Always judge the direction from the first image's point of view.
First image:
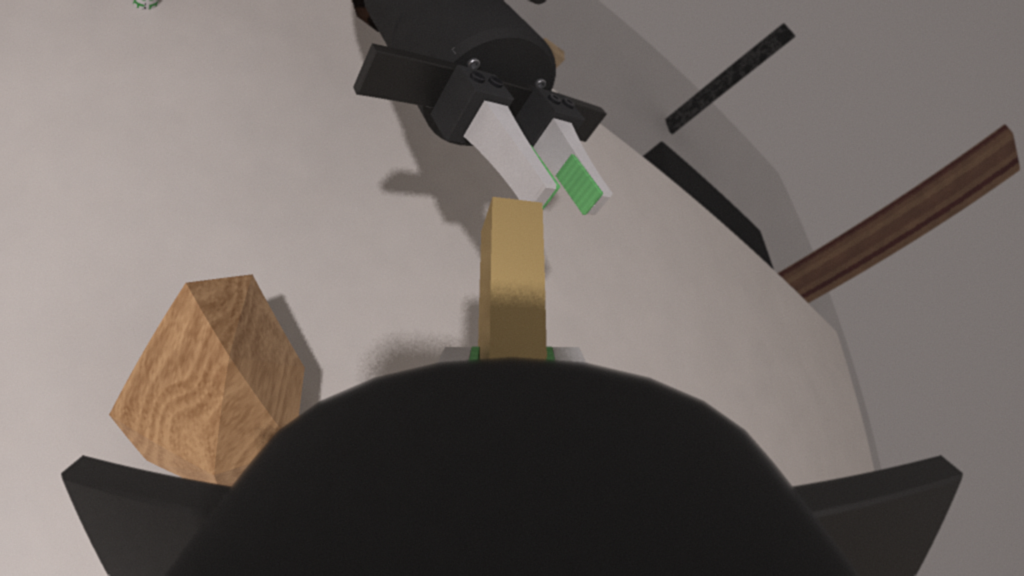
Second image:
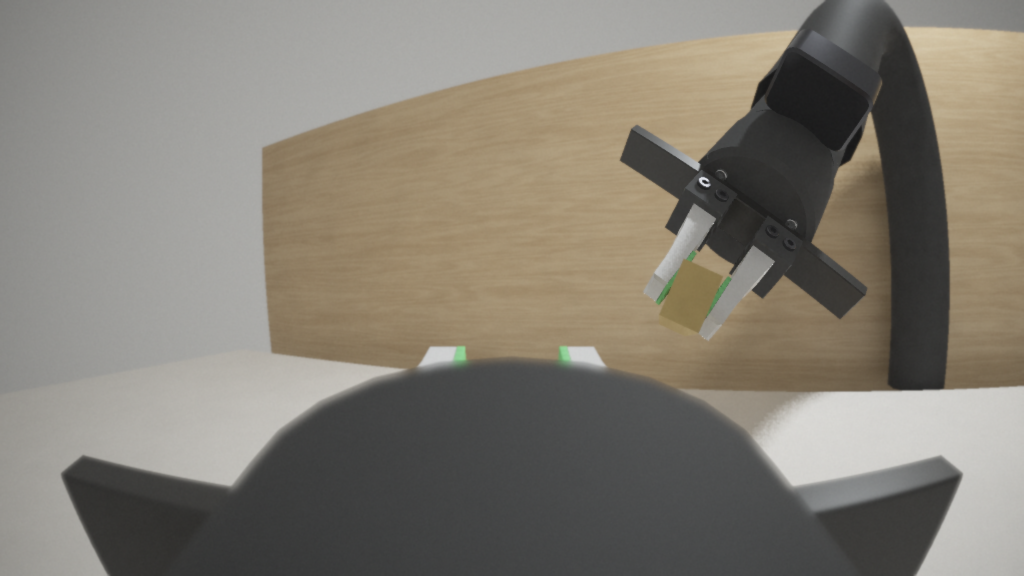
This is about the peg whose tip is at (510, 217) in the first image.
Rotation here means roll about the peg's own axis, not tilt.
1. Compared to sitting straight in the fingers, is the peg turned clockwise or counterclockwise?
Clockwise

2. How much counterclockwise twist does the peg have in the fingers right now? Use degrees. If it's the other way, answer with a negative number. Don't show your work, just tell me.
-12
